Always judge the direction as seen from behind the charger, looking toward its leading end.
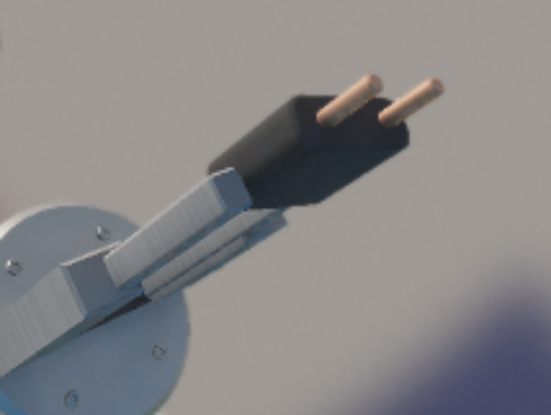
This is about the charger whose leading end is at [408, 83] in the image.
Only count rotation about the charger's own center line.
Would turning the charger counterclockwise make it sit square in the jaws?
no
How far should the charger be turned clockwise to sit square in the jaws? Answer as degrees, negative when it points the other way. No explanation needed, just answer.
+14
